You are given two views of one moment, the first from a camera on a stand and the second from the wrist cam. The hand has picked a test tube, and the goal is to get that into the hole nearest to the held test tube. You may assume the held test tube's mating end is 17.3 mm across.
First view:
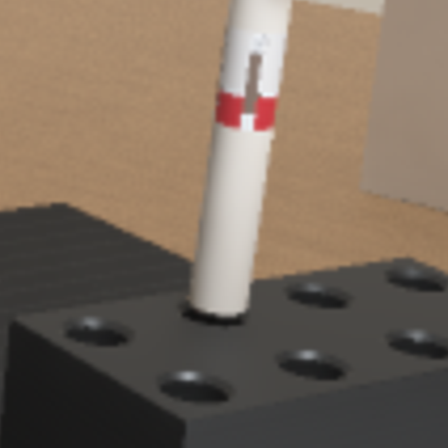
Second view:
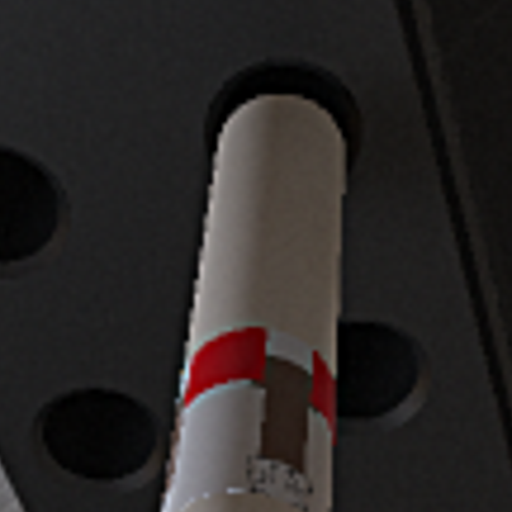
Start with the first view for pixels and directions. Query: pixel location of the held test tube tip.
[217, 305]

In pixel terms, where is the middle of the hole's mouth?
[212, 313]

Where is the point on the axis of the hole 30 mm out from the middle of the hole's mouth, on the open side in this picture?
[223, 216]

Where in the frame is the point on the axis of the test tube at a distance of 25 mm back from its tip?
[228, 226]

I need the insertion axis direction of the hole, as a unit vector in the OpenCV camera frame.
[-0.09, 0.98, 0.20]

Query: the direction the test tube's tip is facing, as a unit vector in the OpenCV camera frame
[-0.10, 0.96, 0.25]

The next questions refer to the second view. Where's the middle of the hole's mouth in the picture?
[283, 133]

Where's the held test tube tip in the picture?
[281, 149]

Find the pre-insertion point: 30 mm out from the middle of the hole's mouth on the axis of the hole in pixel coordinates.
[285, 247]

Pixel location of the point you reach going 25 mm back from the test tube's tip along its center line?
[272, 243]

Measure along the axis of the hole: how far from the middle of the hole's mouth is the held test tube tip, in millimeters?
2 mm

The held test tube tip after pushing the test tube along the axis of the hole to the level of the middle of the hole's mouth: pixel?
[281, 141]

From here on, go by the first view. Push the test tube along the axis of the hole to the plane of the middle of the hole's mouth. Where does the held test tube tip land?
[216, 313]

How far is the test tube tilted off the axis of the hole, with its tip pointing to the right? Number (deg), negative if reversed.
-1

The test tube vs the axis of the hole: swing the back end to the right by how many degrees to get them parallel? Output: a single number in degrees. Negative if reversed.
-1

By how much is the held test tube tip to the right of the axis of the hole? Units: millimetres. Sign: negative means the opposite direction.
1

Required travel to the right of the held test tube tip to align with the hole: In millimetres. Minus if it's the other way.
-1

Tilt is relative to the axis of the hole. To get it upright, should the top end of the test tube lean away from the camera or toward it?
away
